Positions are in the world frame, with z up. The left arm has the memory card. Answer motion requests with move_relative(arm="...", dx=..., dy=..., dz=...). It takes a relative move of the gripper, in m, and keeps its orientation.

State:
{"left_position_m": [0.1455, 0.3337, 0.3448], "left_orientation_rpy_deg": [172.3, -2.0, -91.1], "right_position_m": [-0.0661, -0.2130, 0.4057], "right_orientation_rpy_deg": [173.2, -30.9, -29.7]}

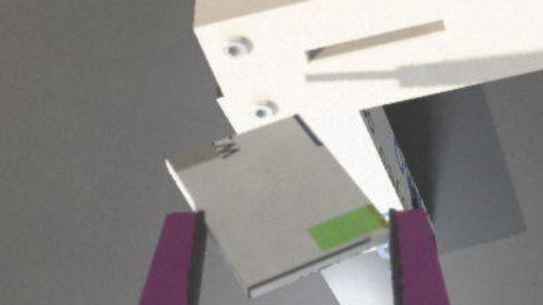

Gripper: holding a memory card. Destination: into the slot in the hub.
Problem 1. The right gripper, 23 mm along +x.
move_relative(arm="right", dx=0.0230, dy=0.0000, dz=0.0000)
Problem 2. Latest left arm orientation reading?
[172.3, -2.0, -91.1]
